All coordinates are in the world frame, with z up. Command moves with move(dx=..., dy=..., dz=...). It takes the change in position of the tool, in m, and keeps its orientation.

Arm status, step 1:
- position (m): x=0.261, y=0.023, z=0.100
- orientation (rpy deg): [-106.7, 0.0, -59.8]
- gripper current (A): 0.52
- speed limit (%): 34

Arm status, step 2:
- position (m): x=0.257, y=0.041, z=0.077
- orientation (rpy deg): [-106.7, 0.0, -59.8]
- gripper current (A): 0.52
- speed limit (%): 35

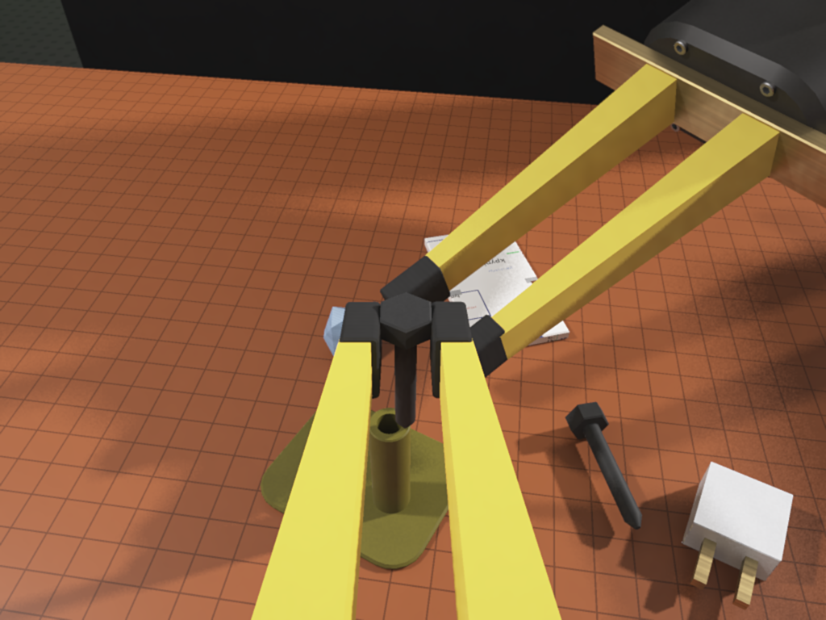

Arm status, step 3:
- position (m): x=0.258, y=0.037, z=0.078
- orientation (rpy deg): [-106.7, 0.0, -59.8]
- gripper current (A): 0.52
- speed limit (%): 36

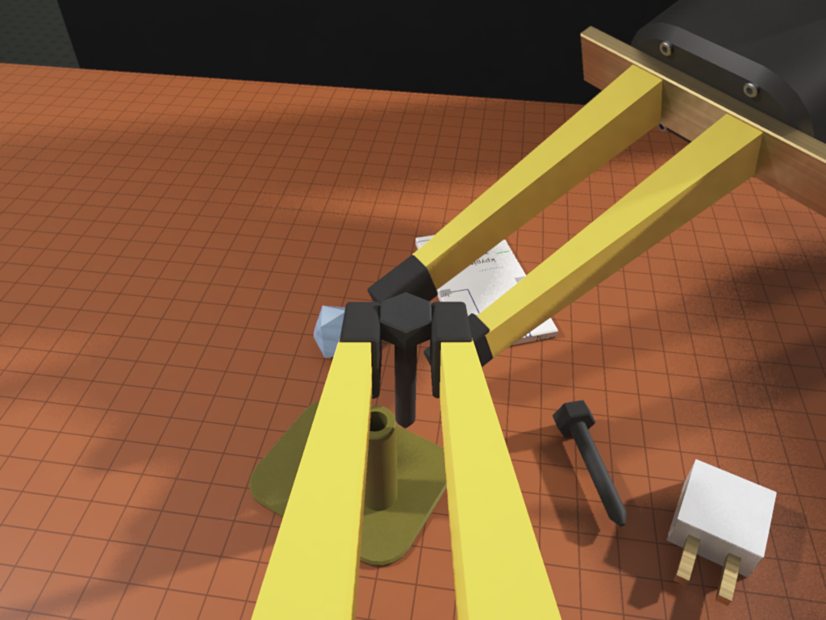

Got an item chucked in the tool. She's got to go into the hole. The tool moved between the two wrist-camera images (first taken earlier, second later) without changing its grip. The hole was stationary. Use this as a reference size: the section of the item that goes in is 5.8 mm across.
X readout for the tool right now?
0.258
